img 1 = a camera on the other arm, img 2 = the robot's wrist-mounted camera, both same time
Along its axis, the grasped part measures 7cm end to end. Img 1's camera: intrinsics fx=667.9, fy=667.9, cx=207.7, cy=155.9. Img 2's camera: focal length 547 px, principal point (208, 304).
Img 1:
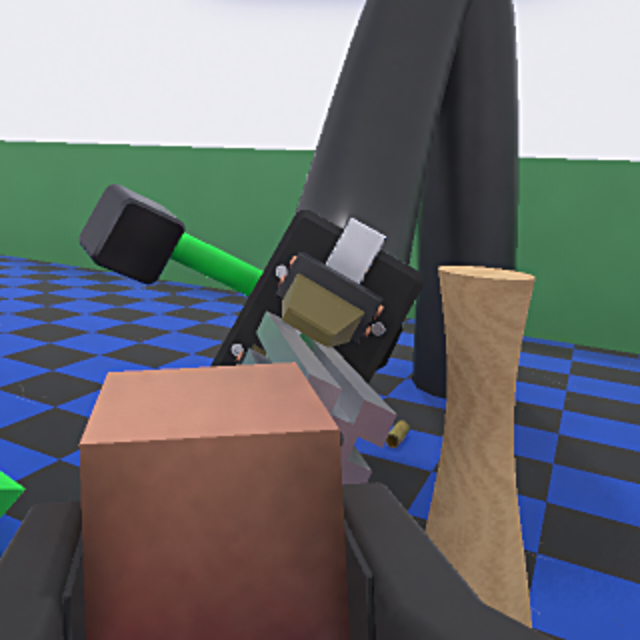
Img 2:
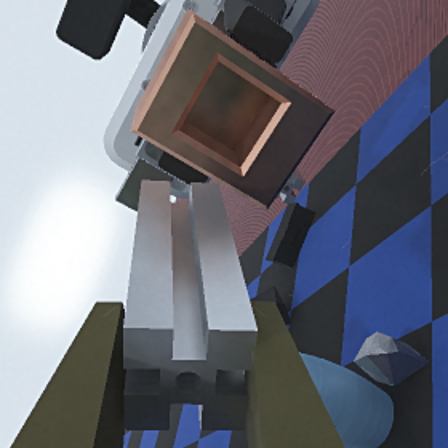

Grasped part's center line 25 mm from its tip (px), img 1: (310, 400)
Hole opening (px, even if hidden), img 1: (204, 487)
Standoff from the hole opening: 1.59 cm
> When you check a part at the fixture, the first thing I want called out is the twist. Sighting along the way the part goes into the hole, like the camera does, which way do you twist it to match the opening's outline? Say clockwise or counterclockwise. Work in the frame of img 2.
clockwise
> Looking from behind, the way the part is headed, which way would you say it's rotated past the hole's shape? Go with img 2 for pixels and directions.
Counterclockwise.
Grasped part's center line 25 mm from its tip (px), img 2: (180, 258)
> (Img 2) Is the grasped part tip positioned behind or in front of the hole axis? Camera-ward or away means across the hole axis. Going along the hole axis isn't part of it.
Behind
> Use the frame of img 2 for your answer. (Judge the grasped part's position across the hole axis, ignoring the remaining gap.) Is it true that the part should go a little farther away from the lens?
No
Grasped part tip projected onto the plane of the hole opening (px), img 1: (353, 472)
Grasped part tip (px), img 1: (333, 439)
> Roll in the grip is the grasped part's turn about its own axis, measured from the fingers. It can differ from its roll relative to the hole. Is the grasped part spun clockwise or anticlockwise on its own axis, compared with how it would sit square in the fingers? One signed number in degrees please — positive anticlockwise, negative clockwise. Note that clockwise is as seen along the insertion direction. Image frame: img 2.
-4
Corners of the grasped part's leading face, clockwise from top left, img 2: (141, 179), (218, 183), (213, 253), (140, 250)
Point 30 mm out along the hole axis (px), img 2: (244, 145)
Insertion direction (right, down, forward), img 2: [-0.07, -0.50, 0.86]
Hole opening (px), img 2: (230, 118)
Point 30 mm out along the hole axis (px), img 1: (200, 428)
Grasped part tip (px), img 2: (178, 218)
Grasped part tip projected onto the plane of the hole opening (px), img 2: (177, 198)
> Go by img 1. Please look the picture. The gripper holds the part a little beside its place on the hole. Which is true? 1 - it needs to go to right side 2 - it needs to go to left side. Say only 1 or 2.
2
